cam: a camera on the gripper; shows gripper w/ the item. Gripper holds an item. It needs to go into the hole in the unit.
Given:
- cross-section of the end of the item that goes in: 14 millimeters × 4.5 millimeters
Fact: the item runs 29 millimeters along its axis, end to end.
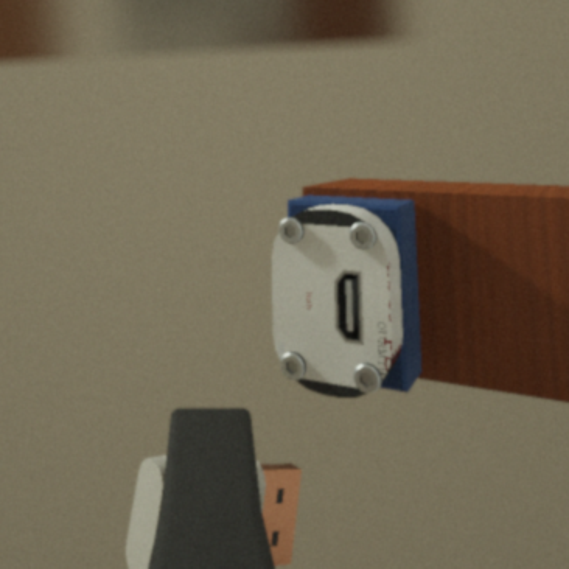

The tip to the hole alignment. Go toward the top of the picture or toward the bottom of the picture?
up
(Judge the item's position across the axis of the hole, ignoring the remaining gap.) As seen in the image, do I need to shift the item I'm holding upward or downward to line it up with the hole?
upward
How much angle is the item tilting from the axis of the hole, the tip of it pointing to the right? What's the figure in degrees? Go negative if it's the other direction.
+31
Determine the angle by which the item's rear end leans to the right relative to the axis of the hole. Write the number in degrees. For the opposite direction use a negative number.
-31
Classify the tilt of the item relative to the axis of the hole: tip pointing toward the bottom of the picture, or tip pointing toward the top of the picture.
down
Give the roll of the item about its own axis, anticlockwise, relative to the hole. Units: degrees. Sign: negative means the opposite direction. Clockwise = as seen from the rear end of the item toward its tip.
-2
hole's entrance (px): [348, 306]
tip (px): [289, 510]
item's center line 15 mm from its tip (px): [217, 513]
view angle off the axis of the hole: 21°
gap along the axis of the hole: 42.5 mm
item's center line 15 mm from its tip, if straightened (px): [254, 555]
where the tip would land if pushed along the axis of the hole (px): [356, 422]
